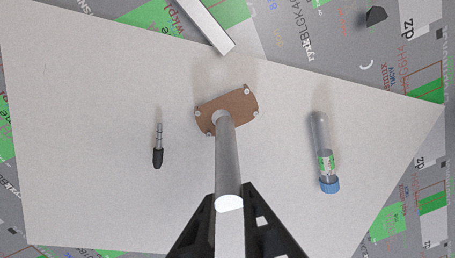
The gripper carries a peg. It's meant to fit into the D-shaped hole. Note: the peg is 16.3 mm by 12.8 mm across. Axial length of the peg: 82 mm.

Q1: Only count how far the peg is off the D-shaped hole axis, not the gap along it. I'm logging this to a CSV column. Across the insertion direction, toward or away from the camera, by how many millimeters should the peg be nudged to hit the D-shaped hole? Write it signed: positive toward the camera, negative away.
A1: -2.8
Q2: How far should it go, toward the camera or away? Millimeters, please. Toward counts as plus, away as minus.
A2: -2.8 mm
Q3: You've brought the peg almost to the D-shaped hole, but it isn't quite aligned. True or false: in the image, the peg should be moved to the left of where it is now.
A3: True
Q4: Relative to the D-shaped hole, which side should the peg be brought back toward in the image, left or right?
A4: Left
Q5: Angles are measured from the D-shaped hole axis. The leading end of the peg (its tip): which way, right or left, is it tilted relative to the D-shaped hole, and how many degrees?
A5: Right, 5°
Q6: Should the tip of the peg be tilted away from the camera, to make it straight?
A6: Yes
